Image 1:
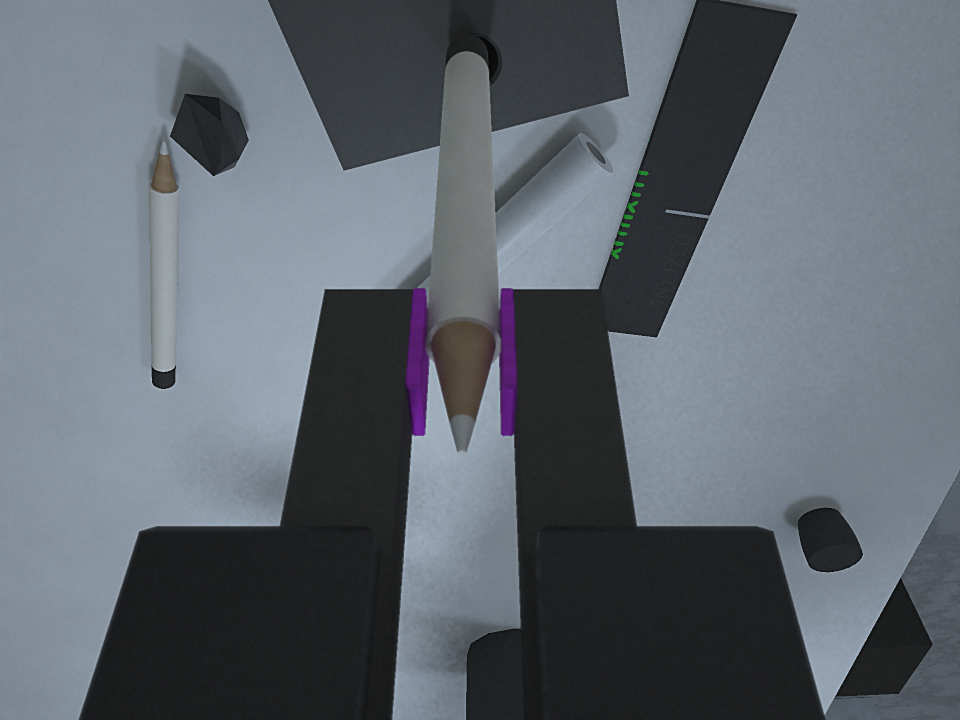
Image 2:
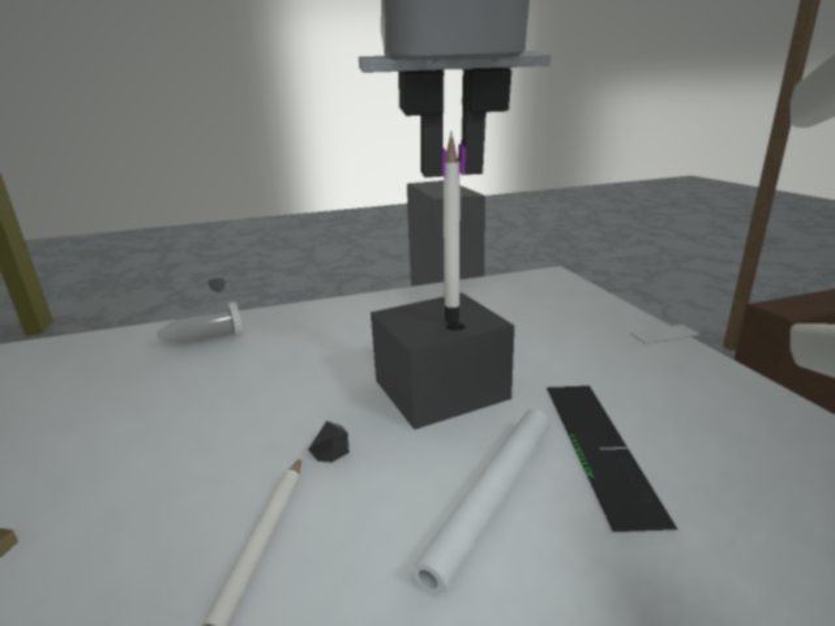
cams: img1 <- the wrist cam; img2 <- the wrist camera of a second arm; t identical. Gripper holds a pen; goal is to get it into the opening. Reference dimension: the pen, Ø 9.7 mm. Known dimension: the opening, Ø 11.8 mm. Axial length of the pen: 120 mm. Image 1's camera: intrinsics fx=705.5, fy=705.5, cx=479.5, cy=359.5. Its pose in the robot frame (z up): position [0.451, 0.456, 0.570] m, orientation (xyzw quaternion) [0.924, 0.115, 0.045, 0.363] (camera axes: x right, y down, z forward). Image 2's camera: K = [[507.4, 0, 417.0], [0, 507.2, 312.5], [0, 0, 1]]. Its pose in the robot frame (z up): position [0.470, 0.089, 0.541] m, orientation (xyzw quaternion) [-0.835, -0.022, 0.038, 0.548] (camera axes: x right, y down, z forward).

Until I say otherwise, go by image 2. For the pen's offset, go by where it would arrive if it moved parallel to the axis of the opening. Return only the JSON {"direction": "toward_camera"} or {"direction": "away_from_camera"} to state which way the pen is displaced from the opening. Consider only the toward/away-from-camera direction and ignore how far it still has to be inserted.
{"direction": "away_from_camera"}

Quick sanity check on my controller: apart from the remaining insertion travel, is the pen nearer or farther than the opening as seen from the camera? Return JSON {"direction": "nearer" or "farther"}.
{"direction": "farther"}

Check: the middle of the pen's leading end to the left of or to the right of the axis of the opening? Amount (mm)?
Left, 2.1 mm

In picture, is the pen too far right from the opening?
No

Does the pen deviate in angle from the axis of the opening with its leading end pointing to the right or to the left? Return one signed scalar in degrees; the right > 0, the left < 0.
-0.5
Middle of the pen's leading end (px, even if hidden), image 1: (467, 54)
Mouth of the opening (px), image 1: (473, 62)
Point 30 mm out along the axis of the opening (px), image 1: (473, 116)
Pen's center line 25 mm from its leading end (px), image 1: (466, 98)
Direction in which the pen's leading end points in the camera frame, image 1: [-0.01, -0.68, 0.73]
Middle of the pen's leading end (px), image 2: (452, 321)
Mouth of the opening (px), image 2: (455, 326)
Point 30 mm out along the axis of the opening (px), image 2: (454, 283)
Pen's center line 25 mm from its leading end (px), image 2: (451, 285)
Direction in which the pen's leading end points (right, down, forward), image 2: [0.03, 0.92, 0.40]
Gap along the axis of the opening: 2.7 mm
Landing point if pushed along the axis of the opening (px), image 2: (452, 324)
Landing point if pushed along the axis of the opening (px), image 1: (467, 50)
